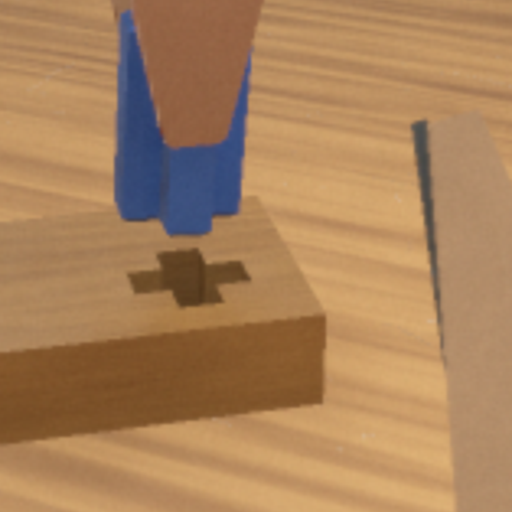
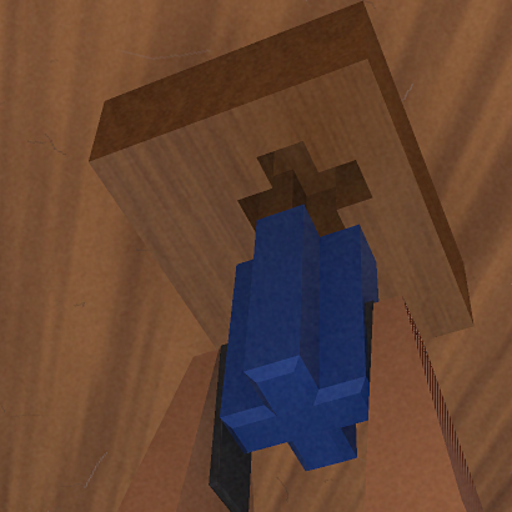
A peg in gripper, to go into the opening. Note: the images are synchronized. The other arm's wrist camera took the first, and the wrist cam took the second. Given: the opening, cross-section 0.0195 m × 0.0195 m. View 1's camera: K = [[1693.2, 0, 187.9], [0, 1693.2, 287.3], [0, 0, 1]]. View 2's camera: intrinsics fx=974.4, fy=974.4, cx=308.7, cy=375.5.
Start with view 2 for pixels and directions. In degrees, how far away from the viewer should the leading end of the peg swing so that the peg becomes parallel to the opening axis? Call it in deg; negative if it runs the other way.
-3.5
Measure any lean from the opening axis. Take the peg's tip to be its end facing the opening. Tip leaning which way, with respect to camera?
Away from the camera.
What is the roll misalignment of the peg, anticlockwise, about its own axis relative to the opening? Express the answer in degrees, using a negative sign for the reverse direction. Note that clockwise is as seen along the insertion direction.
0.0
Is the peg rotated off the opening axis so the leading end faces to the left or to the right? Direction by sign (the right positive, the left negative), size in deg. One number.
+0.7
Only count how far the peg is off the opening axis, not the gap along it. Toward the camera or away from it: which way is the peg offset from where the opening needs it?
Away
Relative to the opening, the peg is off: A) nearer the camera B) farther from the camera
B
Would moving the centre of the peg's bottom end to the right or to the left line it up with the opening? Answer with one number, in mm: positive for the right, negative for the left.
-0.3
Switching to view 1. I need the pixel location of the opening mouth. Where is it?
(188, 277)
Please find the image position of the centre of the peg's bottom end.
(175, 212)
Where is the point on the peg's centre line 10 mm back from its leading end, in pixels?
(179, 156)
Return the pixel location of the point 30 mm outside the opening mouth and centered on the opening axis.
(187, 107)
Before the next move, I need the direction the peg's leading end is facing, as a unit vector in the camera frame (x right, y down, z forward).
[-0.05, 0.88, 0.48]
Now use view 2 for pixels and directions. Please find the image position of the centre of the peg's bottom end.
(306, 258)
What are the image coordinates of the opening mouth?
(304, 199)
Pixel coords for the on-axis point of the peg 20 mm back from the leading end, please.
(304, 349)
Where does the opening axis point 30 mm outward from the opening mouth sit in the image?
(304, 336)
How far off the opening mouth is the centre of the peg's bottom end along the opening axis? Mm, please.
11.7 mm
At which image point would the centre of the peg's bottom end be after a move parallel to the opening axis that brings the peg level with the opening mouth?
(306, 209)
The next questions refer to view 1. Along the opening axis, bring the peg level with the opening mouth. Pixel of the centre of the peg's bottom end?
(176, 276)
